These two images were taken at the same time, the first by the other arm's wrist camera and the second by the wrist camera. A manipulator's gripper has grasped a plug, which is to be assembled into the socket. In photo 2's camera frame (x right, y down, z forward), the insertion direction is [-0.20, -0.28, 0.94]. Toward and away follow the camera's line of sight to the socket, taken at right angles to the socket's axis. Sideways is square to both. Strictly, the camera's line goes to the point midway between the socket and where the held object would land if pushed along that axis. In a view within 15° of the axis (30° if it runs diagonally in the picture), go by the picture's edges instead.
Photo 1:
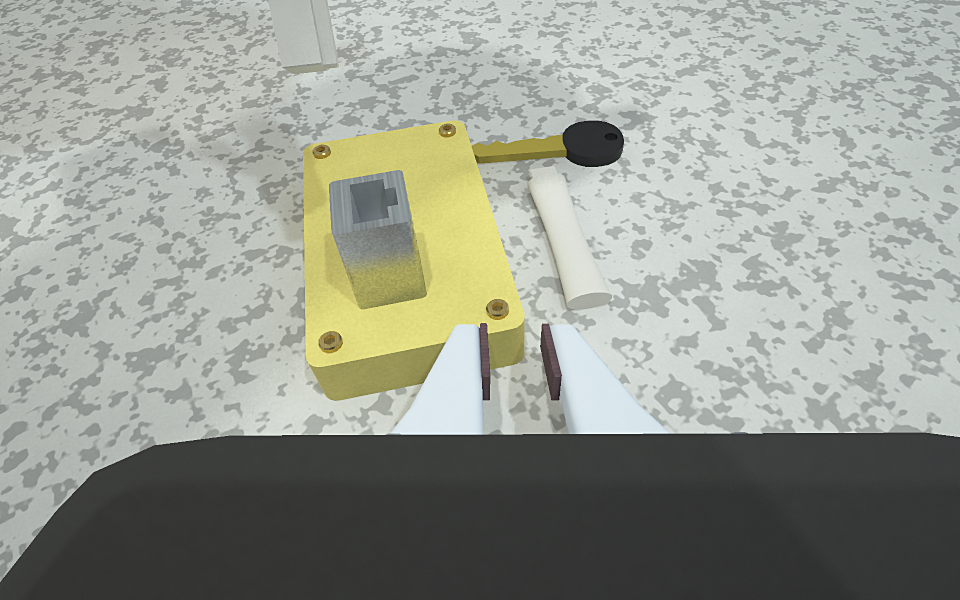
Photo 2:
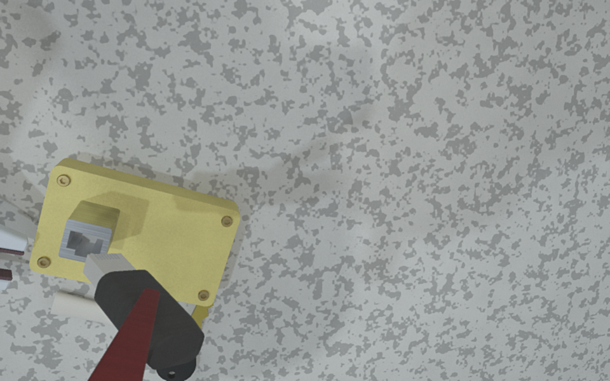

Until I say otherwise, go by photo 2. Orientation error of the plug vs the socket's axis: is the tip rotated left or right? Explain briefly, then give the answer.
Tip at (101, 262)
30 mm back along its center line: (145, 312)
If it were straight, that would be at (83, 305)
The difference has a component of 59.8 px right
At about 3.59 px/mm, that's 59.8 / 3.59 = 16.7 mm
Its back end leans asin(16.7 / 30) = 34° that way, so its tip points left
So: Left
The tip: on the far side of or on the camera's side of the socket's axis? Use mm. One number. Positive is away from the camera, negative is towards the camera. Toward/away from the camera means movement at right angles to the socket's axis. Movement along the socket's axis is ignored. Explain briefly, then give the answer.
Photo 2: tip at (101, 262), socket at (85, 242)
Photo 1: tip at (307, 69), socket at (368, 200)
Let g be the gap along the axis, d the offset away from photo 2's camera, and s the offset to the right in photo 2
s ≈ 7.8 mm
In photo 2 it looks 3.6 mm out along the axis: 0.4 g + 0.91 d - 0.04 s = 3.6
In photo 1 it looks 24.7 mm out along the axis: 0.77 g - 0.16 d + 0.62 s = 24.7
Solving: g = 24.5 mm, d = -6.5 mm
So: -6.5
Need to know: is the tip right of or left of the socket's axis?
Right
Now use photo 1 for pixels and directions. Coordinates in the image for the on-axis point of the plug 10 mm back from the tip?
(294, 8)
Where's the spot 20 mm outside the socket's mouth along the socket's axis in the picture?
(345, 114)
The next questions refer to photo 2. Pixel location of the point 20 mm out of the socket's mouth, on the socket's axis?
(73, 264)
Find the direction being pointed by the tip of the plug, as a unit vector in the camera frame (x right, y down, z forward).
[-0.67, -0.41, 0.62]
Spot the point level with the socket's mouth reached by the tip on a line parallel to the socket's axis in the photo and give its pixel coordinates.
(112, 235)
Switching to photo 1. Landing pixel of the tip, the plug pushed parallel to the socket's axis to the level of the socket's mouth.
(340, 178)
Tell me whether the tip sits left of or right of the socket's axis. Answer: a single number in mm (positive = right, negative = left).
-4.1
